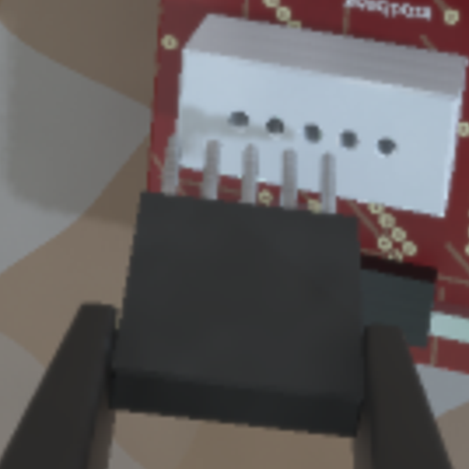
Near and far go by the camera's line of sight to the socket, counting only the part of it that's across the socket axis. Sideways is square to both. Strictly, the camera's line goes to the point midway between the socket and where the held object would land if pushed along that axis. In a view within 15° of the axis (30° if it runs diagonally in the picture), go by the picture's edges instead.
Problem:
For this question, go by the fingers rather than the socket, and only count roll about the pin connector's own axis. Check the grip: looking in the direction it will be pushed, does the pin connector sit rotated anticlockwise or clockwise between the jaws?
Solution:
It sits rotated clockwise between the jaws.
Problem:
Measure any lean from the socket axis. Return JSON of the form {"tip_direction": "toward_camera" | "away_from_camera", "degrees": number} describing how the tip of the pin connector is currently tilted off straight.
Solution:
{"tip_direction": "toward_camera", "degrees": 10}
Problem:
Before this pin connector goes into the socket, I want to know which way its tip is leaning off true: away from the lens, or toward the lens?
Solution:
Toward the lens
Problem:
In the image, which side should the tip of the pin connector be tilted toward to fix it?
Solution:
Right
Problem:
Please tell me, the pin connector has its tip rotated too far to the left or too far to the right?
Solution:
Too far to the left.
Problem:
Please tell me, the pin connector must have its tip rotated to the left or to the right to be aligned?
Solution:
To the right.
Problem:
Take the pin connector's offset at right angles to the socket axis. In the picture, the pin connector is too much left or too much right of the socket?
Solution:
Too much left
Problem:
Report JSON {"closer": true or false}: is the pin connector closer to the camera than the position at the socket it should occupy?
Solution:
{"closer": false}
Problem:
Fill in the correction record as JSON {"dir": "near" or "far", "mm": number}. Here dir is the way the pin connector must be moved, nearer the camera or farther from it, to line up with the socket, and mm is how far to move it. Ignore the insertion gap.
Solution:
{"dir": "near", "mm": 1.8}
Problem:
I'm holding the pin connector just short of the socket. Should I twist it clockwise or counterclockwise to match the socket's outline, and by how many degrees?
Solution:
Counterclockwise, 3 degrees.
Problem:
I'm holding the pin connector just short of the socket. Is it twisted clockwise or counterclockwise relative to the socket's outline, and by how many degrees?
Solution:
Clockwise, 3 degrees.
